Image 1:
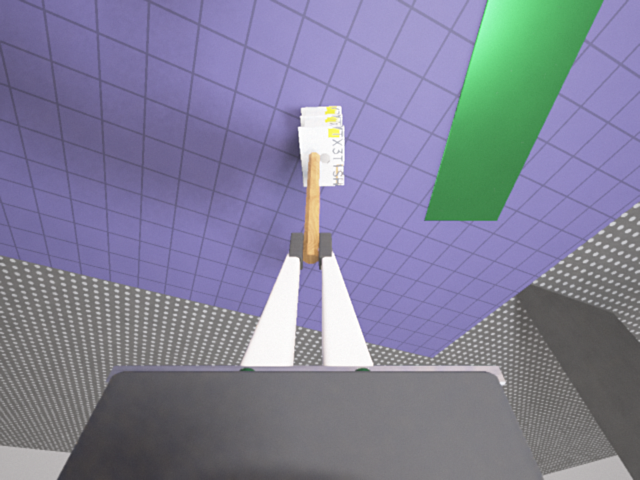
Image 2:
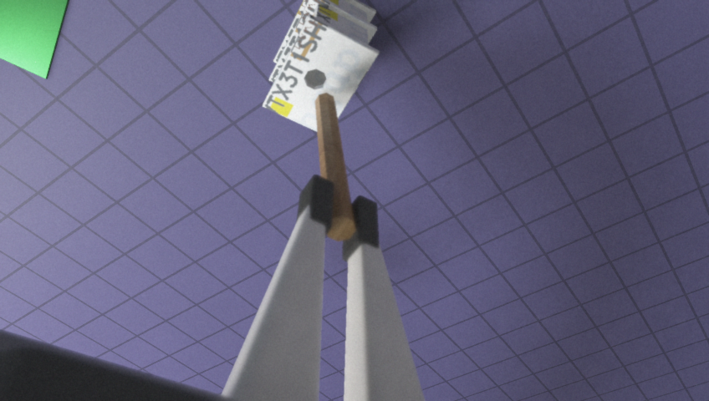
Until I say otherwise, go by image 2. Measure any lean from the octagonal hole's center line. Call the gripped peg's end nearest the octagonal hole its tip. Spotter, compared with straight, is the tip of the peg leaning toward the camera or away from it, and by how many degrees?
Away from the camera, 8.3°
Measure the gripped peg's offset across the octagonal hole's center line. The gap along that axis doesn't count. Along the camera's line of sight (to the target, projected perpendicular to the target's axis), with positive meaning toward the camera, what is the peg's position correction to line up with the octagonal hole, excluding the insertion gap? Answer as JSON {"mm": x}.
{"mm": 6.6}
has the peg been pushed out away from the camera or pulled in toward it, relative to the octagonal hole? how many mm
pushed out away from the camera, 6.6 mm
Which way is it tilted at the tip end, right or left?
left
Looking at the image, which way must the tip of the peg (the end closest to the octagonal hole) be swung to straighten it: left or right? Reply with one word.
right
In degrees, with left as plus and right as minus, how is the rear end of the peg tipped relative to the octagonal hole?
-4.3°
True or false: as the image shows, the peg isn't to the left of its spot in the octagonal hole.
True
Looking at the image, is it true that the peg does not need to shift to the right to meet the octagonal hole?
Yes
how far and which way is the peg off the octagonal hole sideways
4.6 mm right
